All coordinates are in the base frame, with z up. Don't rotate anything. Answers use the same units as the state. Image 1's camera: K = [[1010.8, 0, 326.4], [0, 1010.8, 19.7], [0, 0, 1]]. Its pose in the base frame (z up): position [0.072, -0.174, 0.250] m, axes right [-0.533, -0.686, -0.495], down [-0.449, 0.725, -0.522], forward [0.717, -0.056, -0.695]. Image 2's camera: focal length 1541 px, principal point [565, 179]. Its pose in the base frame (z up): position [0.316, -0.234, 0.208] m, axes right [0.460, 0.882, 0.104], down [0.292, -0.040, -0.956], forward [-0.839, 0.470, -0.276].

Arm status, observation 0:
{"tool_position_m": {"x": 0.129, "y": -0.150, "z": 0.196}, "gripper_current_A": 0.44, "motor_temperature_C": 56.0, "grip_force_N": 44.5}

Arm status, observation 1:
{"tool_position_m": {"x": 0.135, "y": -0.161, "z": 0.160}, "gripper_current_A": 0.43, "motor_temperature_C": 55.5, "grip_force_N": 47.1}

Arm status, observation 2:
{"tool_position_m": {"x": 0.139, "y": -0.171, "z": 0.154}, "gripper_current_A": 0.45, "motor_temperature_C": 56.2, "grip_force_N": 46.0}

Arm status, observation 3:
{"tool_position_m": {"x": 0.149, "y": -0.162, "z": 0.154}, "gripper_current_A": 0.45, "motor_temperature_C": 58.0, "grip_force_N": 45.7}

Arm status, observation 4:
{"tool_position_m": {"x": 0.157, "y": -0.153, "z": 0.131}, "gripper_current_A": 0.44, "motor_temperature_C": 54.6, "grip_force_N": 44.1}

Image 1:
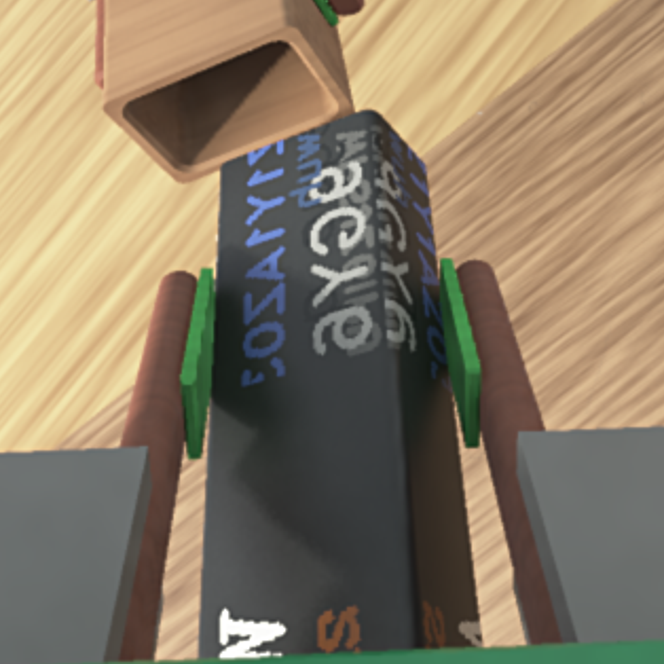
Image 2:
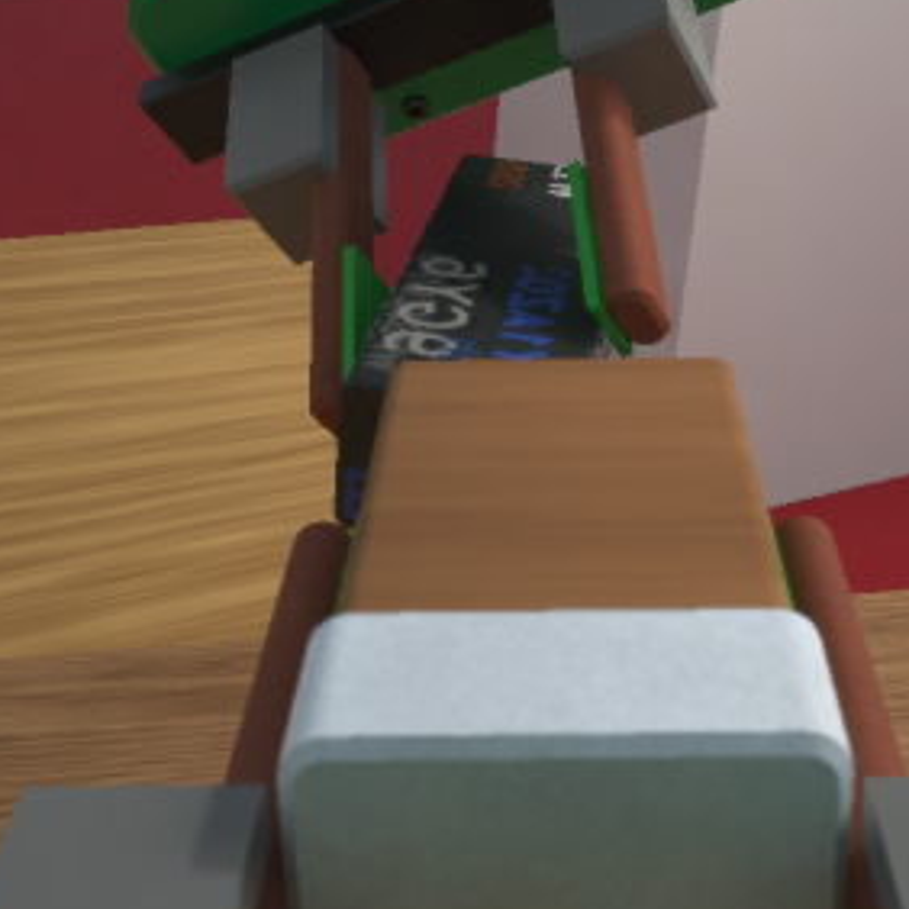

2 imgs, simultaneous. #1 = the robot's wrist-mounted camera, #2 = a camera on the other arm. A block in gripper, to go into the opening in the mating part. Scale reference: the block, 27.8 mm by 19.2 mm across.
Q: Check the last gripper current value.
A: 0.44 A
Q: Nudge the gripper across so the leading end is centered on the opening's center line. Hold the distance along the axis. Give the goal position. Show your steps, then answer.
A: Now at {"x": 0.157, "y": -0.153, "z": 0.131}
Move by {"x": 0.005, "y": 0.009, "z": 0.008}
x: 0.157 + 0.005 = 0.162
y: -0.153 + 0.009 = -0.144
z: 0.131 + 0.008 = 0.139
Final answer: {"x": 0.162, "y": -0.144, "z": 0.139}
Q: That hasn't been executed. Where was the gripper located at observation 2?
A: {"x": 0.139, "y": -0.171, "z": 0.154}
